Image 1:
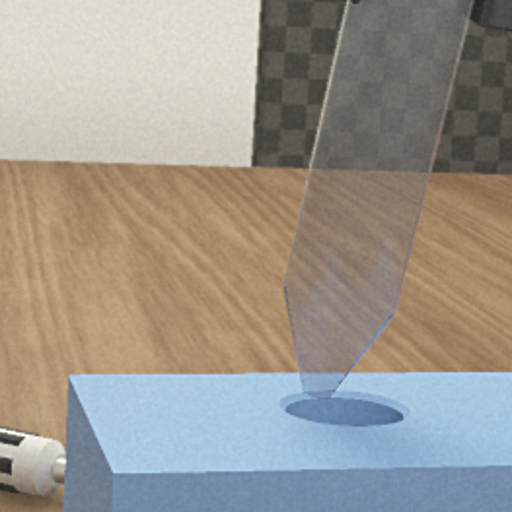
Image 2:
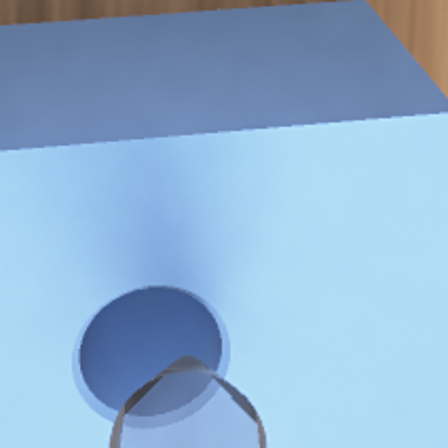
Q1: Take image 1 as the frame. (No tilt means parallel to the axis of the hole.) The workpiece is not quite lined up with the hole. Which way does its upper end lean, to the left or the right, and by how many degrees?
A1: To the right, 9.2°
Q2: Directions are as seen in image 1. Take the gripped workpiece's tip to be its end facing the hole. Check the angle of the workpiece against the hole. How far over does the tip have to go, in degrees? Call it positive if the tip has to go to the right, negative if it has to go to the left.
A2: +9.2°
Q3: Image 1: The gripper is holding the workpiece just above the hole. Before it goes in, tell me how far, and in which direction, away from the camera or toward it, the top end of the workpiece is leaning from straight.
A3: 7.8 degrees, toward the camera
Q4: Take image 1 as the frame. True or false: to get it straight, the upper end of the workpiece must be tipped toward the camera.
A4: False
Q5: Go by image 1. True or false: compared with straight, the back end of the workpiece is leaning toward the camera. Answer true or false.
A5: true
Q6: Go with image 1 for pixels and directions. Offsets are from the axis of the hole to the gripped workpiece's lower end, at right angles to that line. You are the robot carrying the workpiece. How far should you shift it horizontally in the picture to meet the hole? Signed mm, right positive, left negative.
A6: +5.9 mm
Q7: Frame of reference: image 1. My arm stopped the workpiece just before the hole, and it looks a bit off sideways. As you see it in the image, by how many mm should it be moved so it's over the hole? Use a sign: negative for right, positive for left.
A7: -5.9 mm
